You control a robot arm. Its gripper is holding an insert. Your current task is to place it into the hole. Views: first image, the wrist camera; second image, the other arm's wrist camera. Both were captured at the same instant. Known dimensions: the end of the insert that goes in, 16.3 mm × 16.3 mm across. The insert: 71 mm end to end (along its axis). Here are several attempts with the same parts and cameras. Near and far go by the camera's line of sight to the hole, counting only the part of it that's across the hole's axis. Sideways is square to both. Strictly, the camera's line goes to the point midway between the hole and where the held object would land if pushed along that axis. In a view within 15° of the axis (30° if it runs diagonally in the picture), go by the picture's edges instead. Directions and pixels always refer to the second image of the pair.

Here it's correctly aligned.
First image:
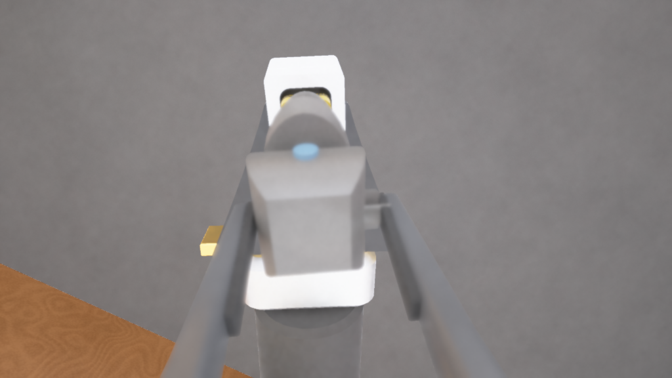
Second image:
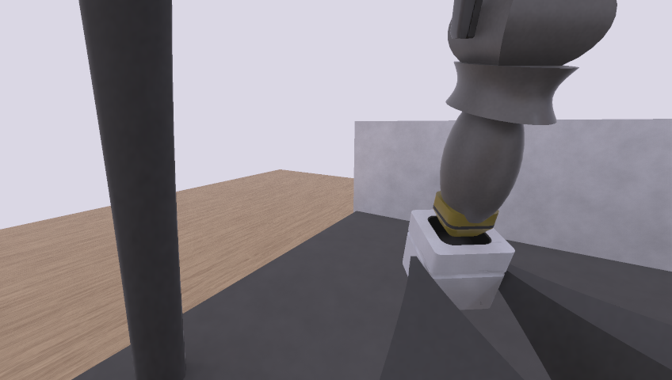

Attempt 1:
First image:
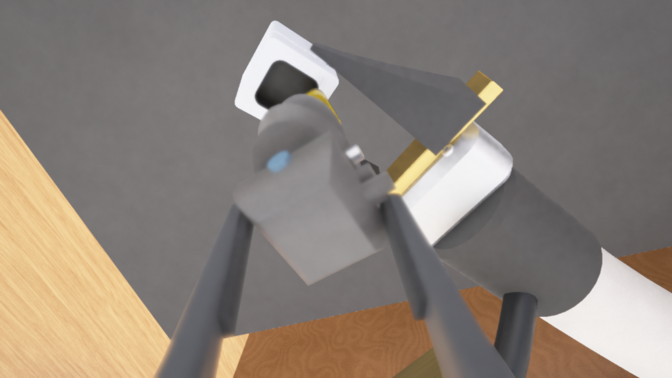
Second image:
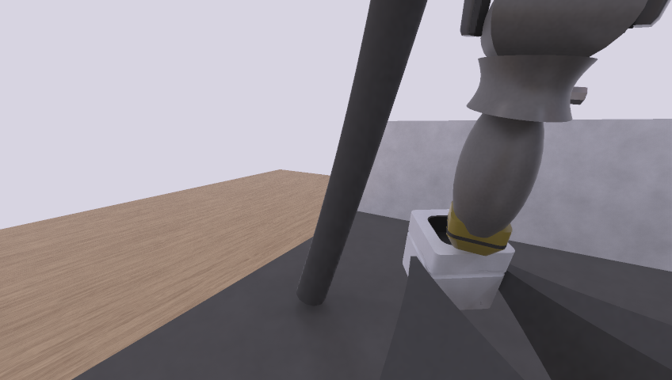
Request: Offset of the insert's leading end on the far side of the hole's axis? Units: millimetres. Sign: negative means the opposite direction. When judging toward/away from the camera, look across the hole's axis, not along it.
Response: -9.5
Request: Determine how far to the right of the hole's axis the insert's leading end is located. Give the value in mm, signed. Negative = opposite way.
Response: 4.9
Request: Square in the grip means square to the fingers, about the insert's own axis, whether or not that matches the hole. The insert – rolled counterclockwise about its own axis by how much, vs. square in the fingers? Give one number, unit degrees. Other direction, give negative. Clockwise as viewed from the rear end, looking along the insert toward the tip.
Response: 28
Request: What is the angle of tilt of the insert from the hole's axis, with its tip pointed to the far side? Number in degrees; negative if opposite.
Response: -4

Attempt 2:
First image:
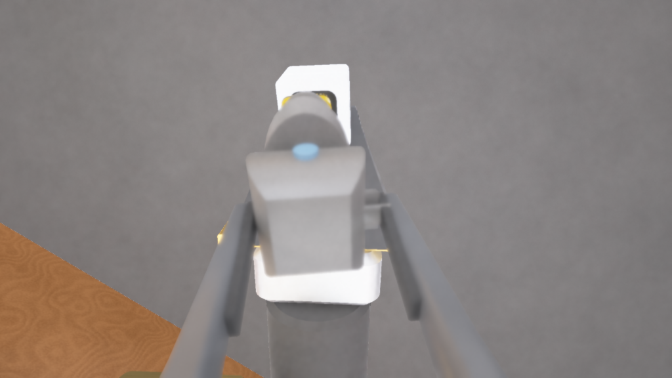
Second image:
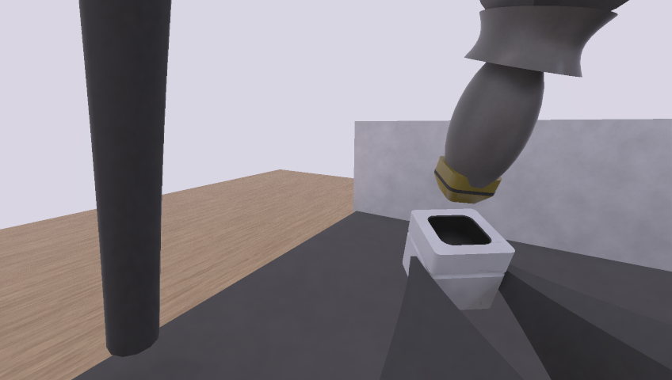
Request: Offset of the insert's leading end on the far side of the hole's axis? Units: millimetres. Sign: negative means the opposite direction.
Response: 2.7
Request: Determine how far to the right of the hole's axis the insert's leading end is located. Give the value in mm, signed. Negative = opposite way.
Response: -3.2
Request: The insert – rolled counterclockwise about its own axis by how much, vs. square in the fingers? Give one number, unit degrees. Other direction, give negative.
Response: 0
